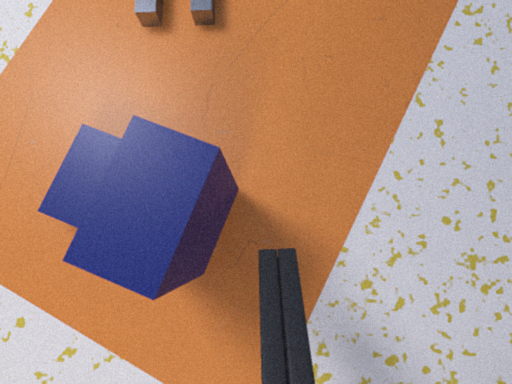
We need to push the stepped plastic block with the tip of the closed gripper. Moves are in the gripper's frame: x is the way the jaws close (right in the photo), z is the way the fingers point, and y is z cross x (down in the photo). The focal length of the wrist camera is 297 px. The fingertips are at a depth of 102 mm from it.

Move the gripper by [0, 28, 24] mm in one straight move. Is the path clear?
Yes

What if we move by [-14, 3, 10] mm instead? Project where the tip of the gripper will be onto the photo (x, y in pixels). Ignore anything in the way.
[238, 251]

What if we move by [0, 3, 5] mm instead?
[276, 259]

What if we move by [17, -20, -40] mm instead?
[379, 376]

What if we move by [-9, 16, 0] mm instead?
[253, 292]

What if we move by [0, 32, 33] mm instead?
[272, 250]

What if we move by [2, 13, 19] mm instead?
[278, 246]

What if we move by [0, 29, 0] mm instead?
[277, 310]
